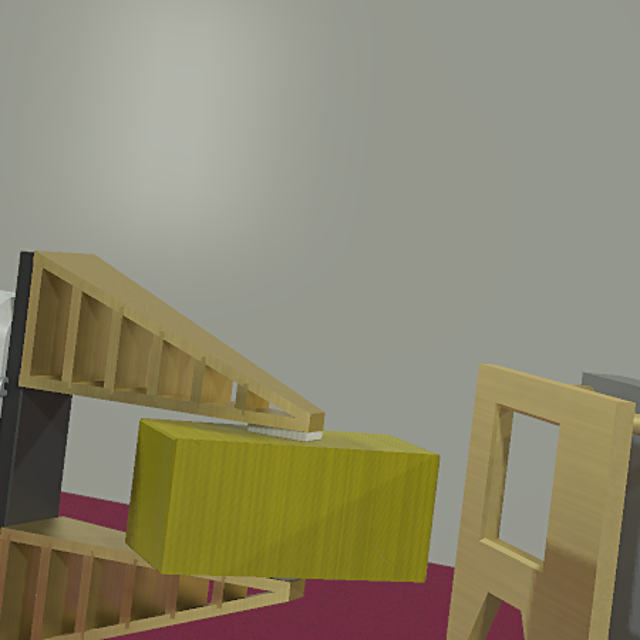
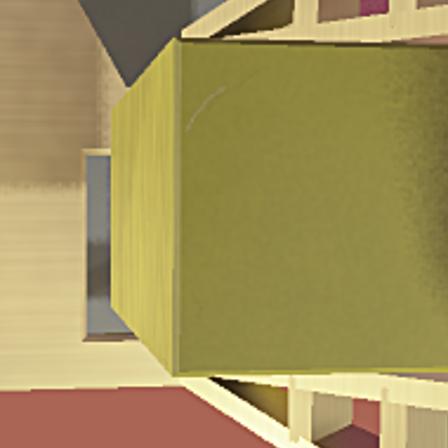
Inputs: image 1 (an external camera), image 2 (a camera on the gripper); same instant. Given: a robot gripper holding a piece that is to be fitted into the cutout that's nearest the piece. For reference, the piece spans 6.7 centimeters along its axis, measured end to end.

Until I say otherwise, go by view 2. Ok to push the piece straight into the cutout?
No. Move the piece 7.1 mm toward the bottom of the picture. Then slide it straight in.
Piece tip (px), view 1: [407, 506]
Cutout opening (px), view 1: [518, 484]
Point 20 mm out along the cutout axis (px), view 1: [447, 479]
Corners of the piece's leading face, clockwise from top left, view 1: [391, 437], [440, 456], [425, 579], [377, 552]
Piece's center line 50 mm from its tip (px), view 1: [218, 496]
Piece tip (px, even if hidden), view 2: [205, 209]
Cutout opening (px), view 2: [176, 245]
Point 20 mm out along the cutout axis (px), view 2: [197, 250]
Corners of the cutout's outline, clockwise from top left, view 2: [86, 153], [264, 155], [262, 333], [86, 336]
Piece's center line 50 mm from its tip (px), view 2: [288, 209]
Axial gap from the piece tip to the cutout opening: 30.4 mm
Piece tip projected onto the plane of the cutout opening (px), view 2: [171, 209]
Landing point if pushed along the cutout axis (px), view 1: [516, 512]
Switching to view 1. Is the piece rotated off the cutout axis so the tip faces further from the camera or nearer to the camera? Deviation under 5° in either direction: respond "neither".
neither
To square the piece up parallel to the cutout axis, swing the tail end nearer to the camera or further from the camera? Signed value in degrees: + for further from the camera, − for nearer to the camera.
2
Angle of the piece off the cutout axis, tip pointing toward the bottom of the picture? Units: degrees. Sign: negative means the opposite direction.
0
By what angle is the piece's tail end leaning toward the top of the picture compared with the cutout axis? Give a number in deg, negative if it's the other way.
0
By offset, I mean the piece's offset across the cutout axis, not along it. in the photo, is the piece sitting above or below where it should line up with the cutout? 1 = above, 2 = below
2
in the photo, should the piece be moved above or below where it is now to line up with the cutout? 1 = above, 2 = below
1
